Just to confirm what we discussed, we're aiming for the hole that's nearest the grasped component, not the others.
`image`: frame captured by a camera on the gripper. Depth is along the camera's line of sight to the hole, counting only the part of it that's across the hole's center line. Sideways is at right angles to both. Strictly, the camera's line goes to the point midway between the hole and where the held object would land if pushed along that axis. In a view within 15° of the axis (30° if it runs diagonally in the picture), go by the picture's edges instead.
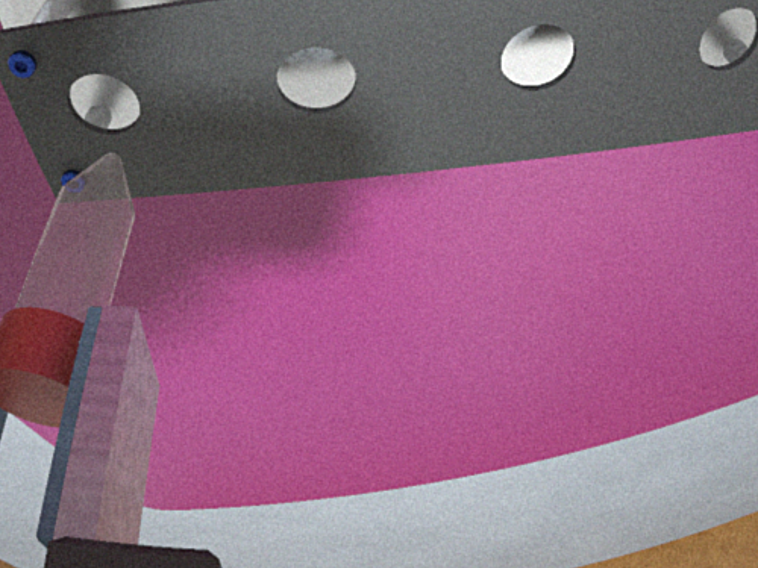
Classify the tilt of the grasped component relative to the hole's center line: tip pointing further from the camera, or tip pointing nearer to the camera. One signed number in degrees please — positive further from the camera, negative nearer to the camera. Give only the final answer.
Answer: -1
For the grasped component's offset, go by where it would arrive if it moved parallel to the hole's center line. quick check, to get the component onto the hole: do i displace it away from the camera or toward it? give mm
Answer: toward the camera, 2.8 mm
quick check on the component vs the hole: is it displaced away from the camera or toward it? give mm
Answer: away from the camera, 2.8 mm
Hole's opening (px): [103, 105]
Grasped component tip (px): [112, 160]
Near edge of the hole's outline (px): [113, 77]
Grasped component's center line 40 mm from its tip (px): [37, 394]
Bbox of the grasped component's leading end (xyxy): [103, 153, 121, 167]
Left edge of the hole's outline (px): [68, 92]
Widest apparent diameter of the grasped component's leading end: 18 px
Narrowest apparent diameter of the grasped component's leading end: 13 px
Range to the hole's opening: 10.8 cm
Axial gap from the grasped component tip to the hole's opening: 7.9 mm
